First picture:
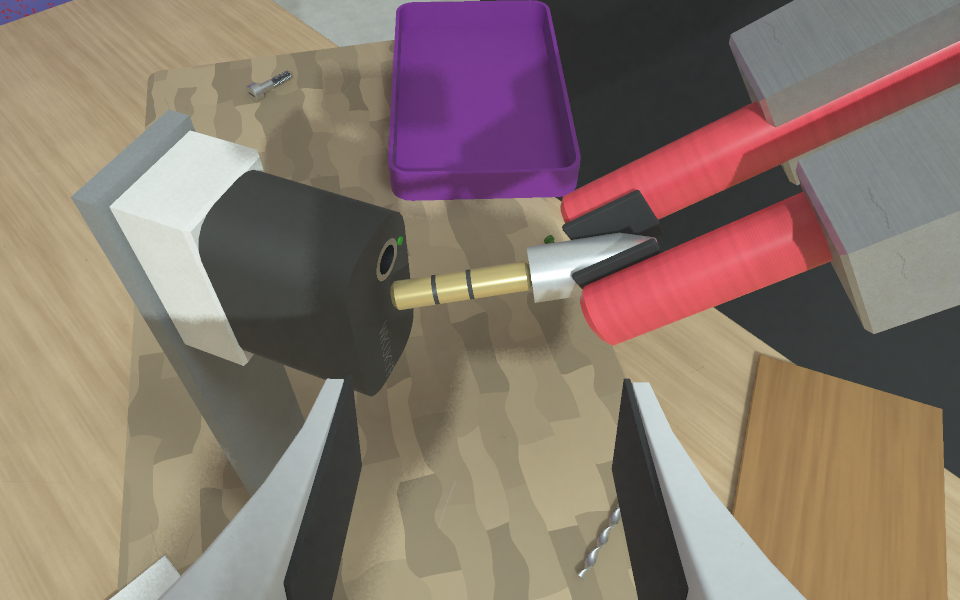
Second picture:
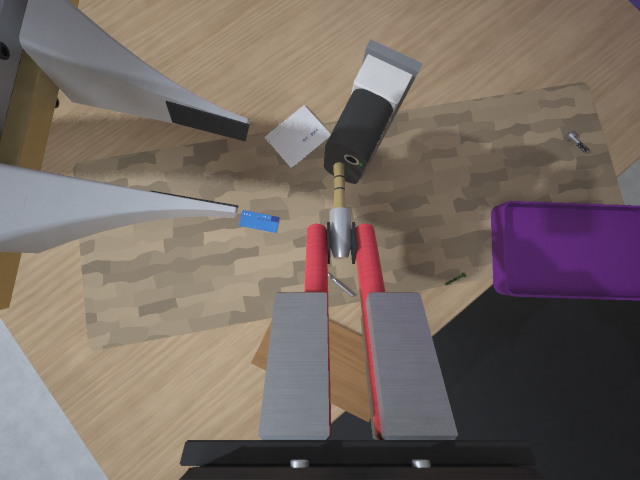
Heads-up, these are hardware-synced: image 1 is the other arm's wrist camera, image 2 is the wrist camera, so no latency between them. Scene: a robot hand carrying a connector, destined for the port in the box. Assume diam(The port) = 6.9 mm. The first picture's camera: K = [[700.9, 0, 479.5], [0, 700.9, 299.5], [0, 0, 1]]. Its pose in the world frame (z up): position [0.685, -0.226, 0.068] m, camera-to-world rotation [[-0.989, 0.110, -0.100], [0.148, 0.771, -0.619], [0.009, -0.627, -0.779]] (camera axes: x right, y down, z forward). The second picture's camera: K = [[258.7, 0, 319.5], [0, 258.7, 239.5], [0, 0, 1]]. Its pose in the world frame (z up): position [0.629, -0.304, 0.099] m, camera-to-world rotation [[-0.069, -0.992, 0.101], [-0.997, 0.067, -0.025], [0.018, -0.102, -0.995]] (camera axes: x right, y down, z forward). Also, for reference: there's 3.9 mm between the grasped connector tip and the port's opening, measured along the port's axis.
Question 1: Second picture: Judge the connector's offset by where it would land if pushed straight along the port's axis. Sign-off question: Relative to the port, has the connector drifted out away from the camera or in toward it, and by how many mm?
Out away from the camera, 5 mm
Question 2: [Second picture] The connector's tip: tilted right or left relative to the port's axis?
left
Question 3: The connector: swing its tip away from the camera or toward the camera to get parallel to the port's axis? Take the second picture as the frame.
toward
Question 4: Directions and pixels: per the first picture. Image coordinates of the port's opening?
(386, 259)
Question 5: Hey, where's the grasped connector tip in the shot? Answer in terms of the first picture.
(392, 296)
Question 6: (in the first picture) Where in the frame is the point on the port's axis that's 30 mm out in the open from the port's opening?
(516, 300)
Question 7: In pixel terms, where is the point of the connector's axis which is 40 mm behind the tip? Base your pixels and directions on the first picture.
(577, 267)
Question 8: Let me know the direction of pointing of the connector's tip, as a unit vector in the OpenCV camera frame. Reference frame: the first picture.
[-0.99, 0.15, 0.07]
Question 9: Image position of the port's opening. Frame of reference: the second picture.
(351, 159)
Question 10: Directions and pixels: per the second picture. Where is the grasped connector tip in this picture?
(338, 164)
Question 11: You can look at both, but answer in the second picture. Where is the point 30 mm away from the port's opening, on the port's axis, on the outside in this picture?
(328, 205)
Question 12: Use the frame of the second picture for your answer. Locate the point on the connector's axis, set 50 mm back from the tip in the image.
(340, 245)
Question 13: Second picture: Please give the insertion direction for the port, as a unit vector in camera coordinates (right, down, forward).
[0.44, -0.89, 0.10]
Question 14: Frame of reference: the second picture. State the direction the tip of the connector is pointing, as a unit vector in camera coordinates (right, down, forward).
[0.00, -0.97, 0.25]
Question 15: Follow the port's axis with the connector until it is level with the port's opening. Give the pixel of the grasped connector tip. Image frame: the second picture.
(341, 158)
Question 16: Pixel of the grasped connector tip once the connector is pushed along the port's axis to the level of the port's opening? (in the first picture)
(376, 291)
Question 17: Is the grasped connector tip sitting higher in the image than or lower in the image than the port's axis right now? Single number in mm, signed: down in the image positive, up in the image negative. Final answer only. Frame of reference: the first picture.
7
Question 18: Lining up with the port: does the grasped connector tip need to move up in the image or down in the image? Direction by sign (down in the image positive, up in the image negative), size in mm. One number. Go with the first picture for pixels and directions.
-7
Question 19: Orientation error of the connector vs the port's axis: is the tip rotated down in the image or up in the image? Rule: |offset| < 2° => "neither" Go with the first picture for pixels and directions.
down
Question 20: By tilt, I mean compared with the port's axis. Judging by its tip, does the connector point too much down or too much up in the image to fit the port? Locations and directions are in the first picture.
down
